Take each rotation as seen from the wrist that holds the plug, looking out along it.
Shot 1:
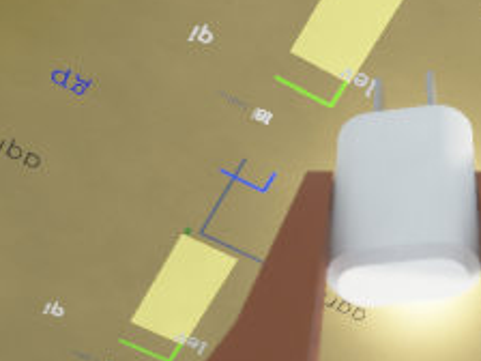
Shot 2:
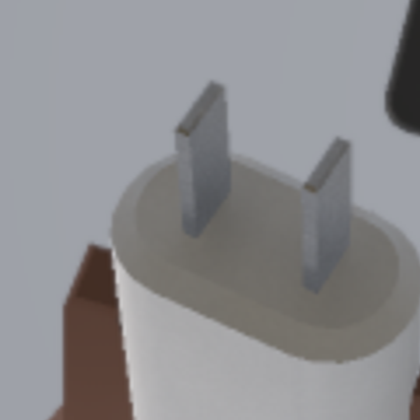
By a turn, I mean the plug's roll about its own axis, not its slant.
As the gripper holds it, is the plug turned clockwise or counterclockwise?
counterclockwise
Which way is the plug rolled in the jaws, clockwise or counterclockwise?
counterclockwise
